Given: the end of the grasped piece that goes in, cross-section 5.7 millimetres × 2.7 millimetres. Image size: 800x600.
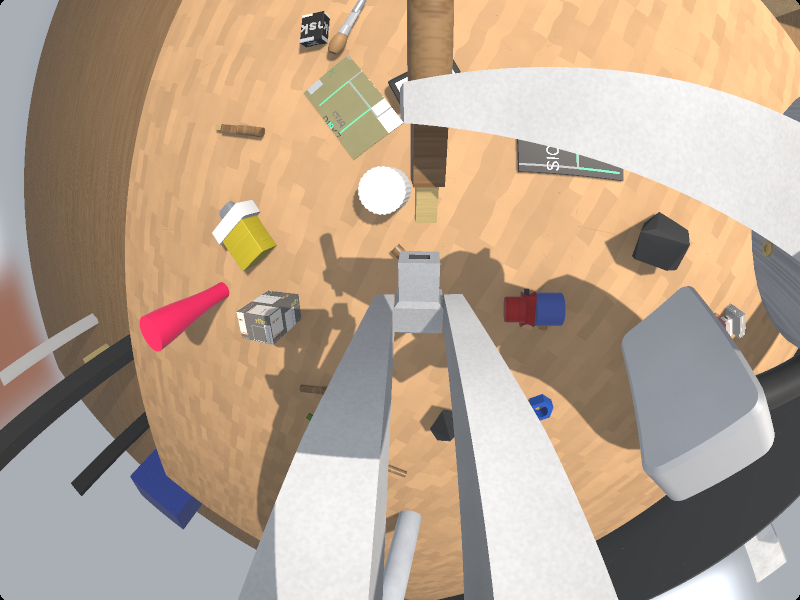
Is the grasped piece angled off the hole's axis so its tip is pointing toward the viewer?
No
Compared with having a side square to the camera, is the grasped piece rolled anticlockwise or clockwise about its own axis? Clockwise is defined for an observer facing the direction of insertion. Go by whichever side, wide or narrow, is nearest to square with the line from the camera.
Anticlockwise
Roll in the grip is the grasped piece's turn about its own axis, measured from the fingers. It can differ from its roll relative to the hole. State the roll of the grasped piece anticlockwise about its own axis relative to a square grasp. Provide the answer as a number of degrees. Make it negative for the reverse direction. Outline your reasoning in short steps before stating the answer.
Across its tip, its midline runs from (415, 221) to (435, 220)
Square in the fingers, that would run from (416, 218) to (435, 223)
So it's rolled about 30° anticlockwise
So: 30
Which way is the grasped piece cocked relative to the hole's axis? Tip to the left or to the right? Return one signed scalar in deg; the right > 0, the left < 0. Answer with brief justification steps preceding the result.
Tip at (425, 220)
50 mm back along its center line: (430, 29)
If it were straight, that would be at (424, 37)
The difference has a component of 5.5 px to the right
At about 4.34 px/mm, that's 5.5 / 4.34 = 1.3 mm
Its back end leans asin(1.3 / 50) = 1° that way, so its tip points to the left
So: -1
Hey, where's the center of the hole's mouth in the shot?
(419, 256)
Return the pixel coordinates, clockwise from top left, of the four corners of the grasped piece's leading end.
(414, 218), (435, 218), (436, 222), (415, 223)
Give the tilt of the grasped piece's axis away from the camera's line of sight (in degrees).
62
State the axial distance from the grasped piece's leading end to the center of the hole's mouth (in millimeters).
10.5
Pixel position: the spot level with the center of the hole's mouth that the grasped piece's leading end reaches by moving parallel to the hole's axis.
(425, 256)
